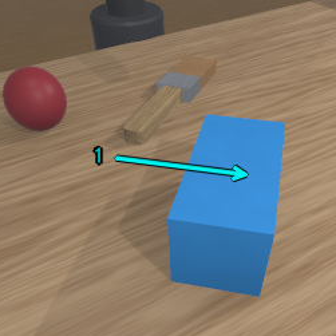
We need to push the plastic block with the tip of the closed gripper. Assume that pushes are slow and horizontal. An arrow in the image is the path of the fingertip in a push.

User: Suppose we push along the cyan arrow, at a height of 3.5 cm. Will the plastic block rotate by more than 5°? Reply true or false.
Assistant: true
